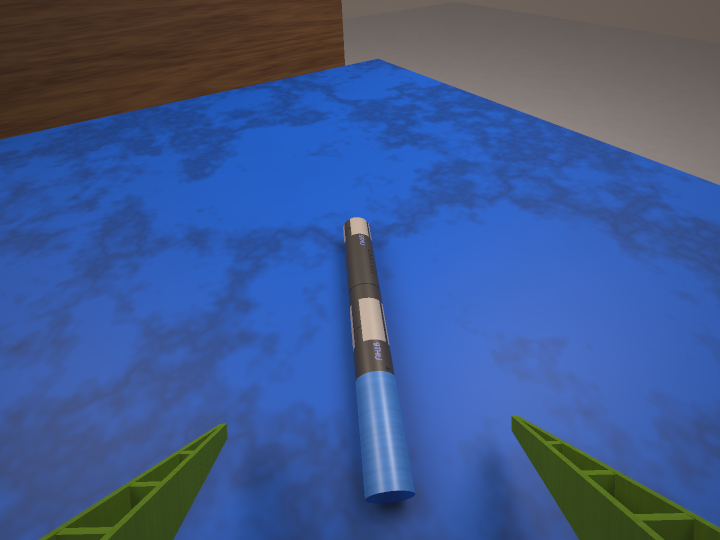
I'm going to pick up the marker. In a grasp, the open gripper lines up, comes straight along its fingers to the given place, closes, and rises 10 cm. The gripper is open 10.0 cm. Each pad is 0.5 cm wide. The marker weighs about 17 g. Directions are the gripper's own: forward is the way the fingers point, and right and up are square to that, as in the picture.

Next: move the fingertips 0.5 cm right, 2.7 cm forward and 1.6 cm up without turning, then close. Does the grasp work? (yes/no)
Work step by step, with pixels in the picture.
Open fingertips: (260, 360) and (496, 353)
Their height above the table: 0.8 cm
Way in: clear.
The fingers overlap it by 1.5 cm from their tips.
Width at the pads: 1.6 cm
Once gripped, the pads press on it about 5° from head-on.
Weight: about 17 g
Center of mass: (368, 321)
The pads can hold that.
Answer: yes
